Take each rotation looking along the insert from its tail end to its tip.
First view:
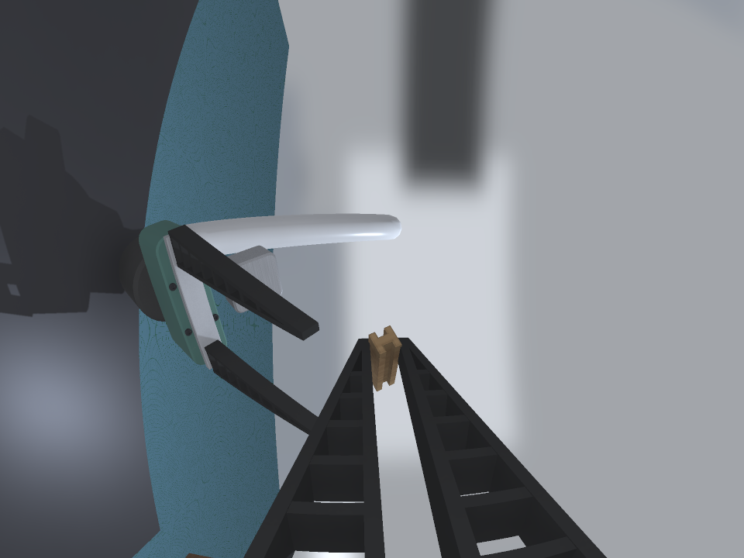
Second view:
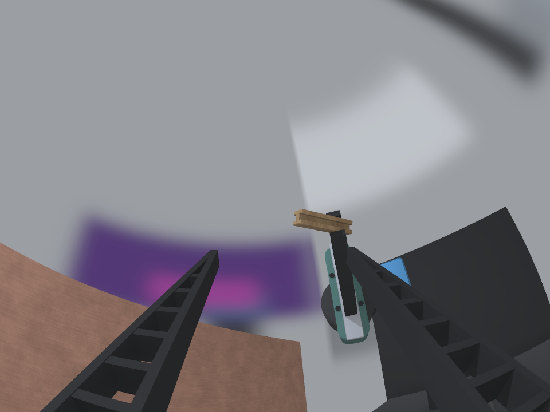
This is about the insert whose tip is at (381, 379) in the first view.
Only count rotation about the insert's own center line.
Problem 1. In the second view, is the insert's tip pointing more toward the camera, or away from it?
toward
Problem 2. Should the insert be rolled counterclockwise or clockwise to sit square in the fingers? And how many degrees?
clockwise, 25 degrees
